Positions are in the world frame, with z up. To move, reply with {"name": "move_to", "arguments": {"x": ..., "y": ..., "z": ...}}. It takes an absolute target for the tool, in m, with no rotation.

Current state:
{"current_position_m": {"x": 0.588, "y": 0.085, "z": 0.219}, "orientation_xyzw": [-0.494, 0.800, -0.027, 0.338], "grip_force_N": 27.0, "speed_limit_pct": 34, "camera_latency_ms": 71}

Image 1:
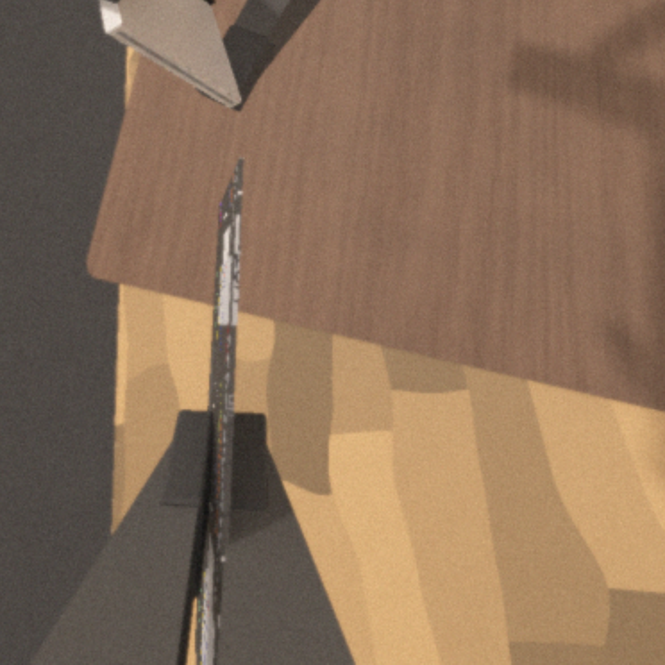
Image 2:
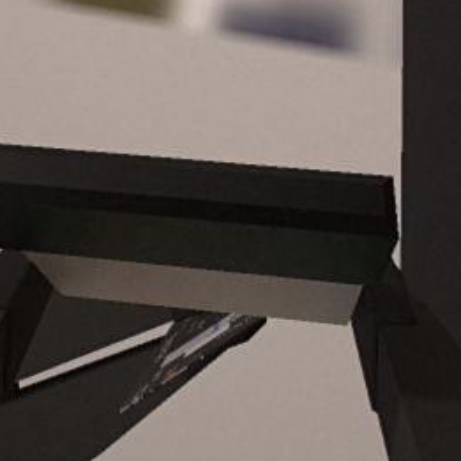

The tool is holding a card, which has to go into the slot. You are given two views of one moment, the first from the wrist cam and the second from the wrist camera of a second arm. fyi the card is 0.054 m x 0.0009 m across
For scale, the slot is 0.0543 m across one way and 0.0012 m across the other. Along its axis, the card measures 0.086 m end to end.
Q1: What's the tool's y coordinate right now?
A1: 0.085

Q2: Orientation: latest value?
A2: [-0.494, 0.800, -0.027, 0.338]

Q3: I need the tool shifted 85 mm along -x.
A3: {"name": "move_to", "arguments": {"x": 0.503, "y": 0.085, "z": 0.219}}
